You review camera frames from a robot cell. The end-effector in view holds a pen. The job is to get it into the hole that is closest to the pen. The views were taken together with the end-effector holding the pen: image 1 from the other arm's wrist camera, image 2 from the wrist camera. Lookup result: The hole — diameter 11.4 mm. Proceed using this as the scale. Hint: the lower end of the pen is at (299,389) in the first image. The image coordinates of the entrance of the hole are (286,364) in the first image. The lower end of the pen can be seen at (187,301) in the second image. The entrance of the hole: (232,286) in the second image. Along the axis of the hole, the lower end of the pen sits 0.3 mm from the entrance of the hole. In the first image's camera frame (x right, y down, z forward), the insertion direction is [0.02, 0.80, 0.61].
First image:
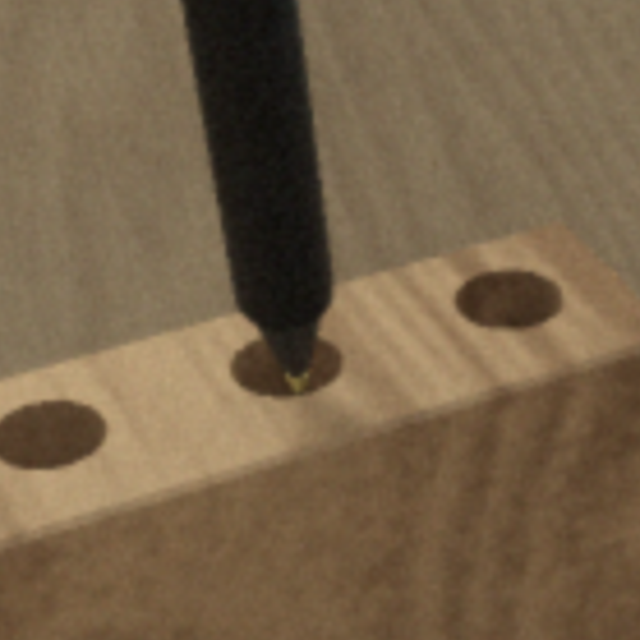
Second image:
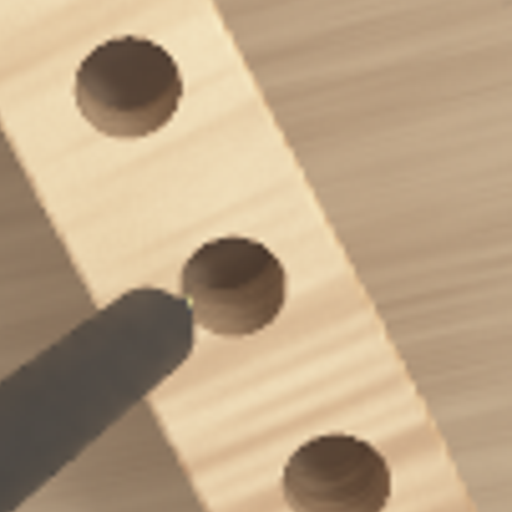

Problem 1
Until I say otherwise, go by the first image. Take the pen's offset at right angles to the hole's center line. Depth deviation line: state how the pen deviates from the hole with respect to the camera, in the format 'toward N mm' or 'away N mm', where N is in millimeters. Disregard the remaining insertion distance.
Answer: toward 4.9 mm

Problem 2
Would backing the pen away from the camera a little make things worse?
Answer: No

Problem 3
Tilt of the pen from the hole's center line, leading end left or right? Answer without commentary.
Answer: right

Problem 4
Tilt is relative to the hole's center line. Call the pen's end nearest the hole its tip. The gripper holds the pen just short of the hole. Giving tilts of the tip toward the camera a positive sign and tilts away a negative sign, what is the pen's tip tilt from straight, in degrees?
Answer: -17°
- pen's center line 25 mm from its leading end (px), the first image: (273,218)
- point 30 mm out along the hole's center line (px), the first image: (263,98)
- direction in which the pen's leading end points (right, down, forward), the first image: [0.03, 0.59, 0.81]
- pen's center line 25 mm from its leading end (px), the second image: (121,353)
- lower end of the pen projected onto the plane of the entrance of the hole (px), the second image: (187,300)
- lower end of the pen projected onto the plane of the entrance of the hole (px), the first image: (299,391)

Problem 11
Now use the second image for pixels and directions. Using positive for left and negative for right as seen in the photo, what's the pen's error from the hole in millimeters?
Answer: +4.7 mm

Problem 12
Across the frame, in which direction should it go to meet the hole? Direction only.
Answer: right
